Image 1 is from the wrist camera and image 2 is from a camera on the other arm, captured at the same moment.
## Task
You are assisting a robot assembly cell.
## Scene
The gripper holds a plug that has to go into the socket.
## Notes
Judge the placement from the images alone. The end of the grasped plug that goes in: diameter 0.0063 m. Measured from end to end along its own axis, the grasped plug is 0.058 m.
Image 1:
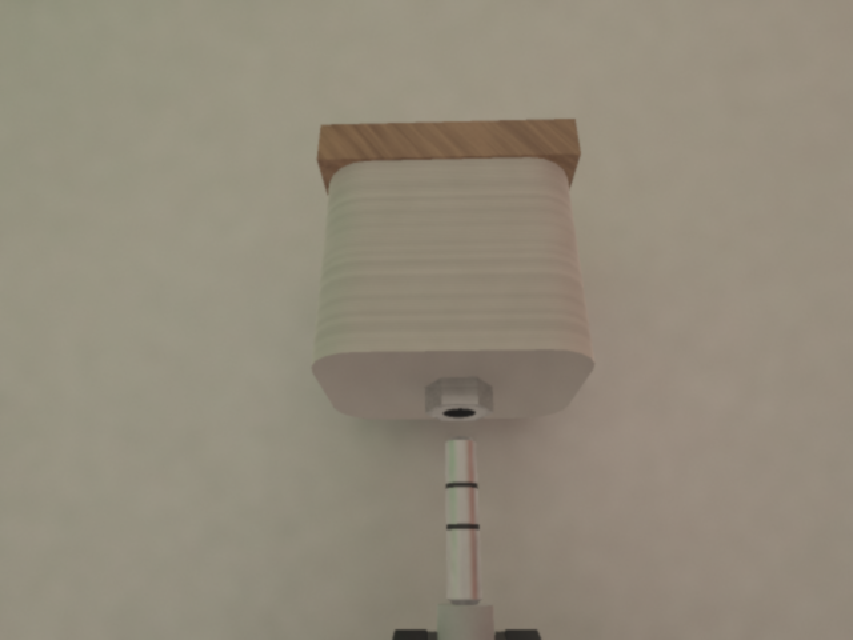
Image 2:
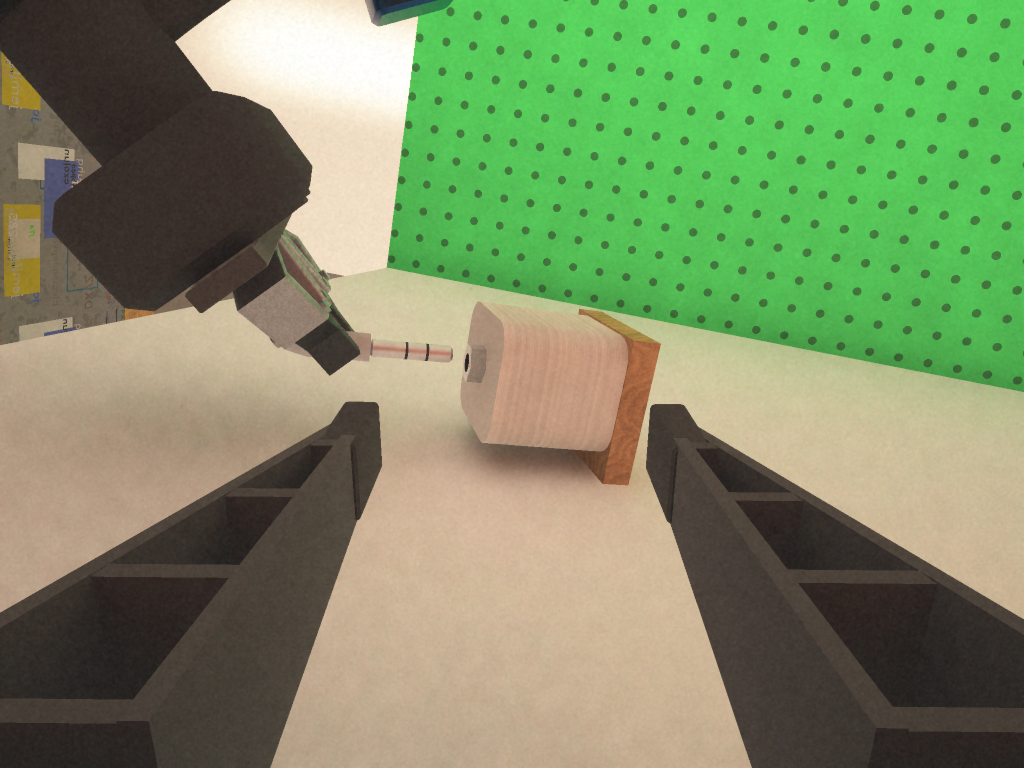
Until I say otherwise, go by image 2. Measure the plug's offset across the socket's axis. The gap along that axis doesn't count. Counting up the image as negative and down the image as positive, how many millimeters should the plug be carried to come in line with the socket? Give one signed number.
+2 mm
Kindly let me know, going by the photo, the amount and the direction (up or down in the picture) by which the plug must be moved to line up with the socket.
Down, 2 mm
